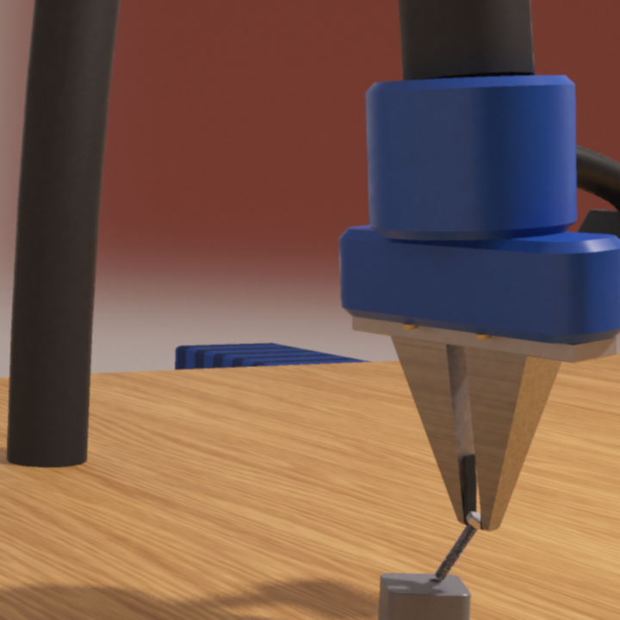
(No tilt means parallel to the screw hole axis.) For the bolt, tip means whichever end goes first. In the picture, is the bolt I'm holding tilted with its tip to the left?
Yes

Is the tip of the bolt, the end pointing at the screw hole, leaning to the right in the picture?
No

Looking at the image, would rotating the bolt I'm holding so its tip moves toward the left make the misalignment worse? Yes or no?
Yes

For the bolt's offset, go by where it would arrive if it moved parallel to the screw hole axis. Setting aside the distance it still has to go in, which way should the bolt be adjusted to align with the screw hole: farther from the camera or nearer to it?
Farther

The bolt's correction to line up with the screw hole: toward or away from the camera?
Away

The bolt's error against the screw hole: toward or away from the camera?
Toward

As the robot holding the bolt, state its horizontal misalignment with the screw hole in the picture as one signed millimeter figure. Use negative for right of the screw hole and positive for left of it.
-1.3 mm

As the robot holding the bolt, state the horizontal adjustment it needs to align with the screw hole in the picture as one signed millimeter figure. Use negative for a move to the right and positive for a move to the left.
+1.3 mm

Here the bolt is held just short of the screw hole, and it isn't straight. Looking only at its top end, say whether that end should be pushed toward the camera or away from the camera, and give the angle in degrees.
Away from the camera, 14°

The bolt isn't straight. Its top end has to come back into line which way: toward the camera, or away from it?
away

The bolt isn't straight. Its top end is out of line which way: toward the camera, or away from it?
toward
